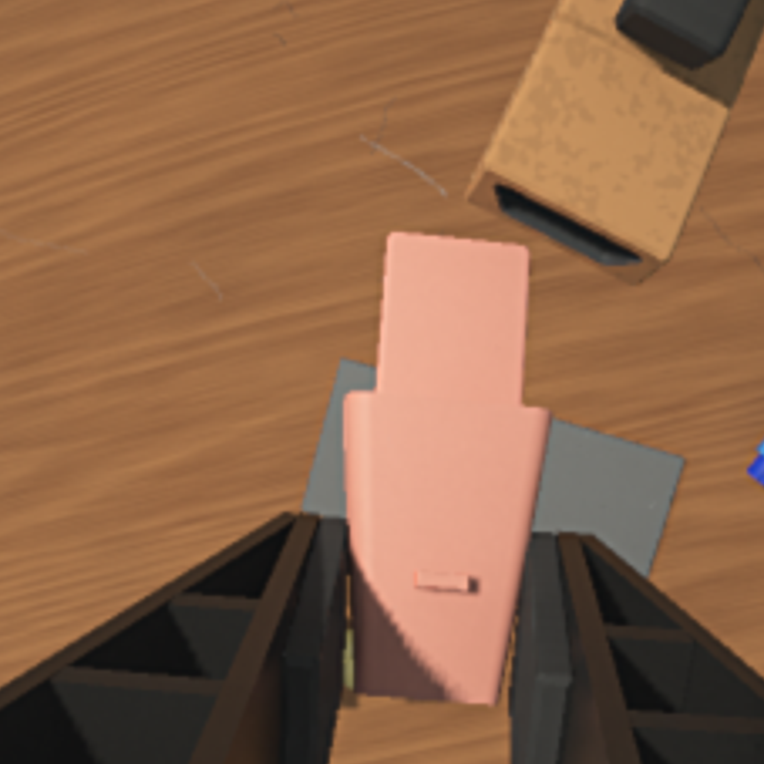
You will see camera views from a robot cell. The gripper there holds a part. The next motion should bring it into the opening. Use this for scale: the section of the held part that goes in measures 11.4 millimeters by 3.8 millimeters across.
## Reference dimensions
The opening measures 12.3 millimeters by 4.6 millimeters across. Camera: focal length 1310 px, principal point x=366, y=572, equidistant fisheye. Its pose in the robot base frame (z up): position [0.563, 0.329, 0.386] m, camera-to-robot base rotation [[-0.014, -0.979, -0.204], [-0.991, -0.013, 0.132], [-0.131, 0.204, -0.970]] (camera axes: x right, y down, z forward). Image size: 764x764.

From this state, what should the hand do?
Tilt the part's back end 21° to the left and 3° toward the viewer, pivoting on its leading end. Twist it 3° clockwise, as seen from its back end. Move the part 0.70 cm to the right and 0.47 cm toward the viewer. Then guide it straight in.
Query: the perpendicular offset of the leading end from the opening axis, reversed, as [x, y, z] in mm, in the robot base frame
[-1.6, -7.2, 4.1]
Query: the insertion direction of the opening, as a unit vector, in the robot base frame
[0.85, -0.39, -0.34]
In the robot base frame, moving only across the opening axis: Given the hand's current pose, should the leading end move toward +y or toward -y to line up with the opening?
-y
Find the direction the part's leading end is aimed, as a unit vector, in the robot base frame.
[0.96, -0.05, -0.26]
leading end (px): x=457, y=245
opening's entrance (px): x=563, y=229
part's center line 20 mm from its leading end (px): x=440, y=492
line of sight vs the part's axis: 72°
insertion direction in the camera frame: [0.42, -0.90, 0.11]
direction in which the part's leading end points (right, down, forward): [0.08, -1.00, 0.05]
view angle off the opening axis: 67°
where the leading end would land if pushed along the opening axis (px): x=472, y=212
